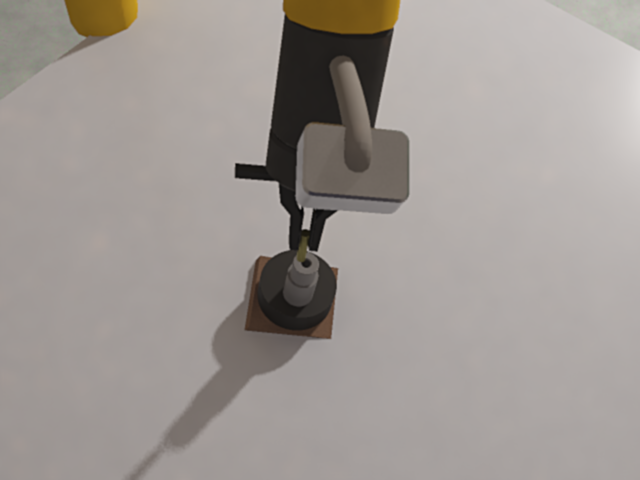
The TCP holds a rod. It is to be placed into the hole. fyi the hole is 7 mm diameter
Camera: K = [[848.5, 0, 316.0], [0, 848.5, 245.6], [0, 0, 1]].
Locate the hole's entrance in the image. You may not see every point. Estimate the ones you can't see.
(306, 263)
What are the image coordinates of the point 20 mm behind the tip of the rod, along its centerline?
(303, 243)
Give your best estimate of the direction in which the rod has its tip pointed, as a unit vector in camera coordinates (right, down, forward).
[-0.10, 0.51, 0.85]
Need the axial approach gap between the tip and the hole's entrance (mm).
6.2
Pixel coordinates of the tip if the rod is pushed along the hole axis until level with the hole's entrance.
(299, 262)
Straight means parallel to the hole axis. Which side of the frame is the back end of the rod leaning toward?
Left
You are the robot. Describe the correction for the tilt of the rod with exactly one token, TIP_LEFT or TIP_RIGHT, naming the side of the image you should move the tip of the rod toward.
TIP_LEFT
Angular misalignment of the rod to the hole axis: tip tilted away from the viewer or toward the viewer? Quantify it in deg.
1° away
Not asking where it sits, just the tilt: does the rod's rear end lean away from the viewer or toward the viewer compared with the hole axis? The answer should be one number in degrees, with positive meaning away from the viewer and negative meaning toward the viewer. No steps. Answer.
-1
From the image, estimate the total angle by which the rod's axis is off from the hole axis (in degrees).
2
